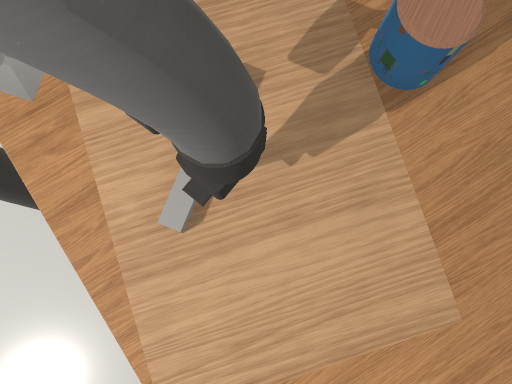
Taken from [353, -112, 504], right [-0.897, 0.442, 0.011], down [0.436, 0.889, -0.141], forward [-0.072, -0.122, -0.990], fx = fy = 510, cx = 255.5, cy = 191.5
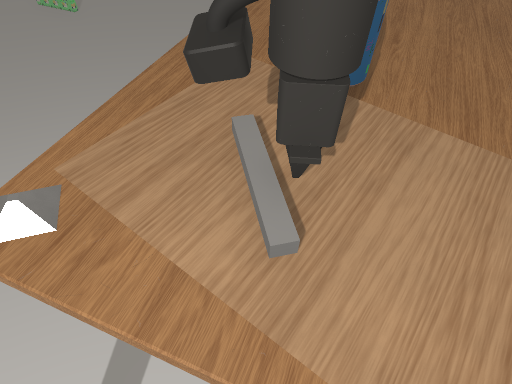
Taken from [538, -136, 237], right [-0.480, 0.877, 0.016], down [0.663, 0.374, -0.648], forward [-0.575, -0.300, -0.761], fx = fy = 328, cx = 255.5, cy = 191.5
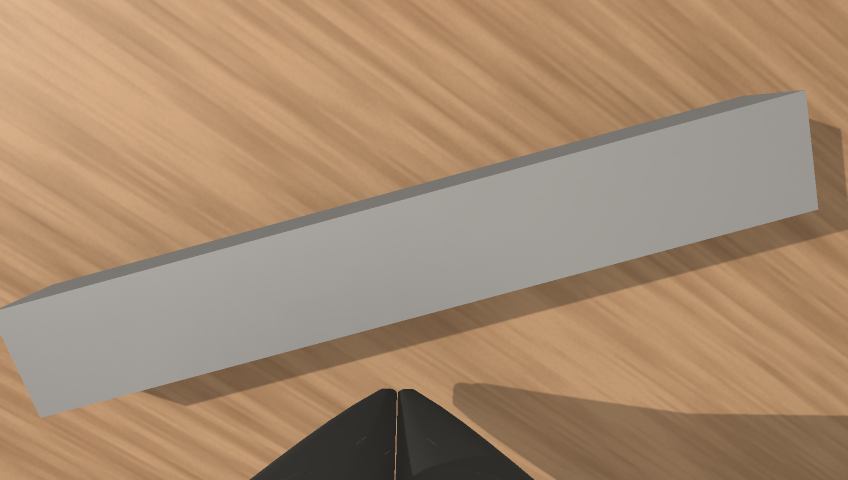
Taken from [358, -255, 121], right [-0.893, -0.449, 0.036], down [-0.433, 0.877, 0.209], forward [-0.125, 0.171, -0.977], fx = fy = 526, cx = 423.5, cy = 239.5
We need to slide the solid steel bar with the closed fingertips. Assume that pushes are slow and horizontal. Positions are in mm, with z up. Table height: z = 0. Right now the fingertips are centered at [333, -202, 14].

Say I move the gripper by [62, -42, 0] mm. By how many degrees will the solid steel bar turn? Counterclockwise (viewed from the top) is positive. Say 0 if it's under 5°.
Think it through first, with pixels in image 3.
The push goes from [397, 400] to [202, 91].
In image 3, it goes mostly up.
The center of mass is at [407, 249]. Projected to the push's height, it's at [407, 255].
The push's line passes left of the center of mass.
Pushing up, left of the center of mass, turns it clockwise.
Answer: -36

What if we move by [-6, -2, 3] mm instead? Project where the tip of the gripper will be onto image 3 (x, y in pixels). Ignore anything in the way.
[427, 410]
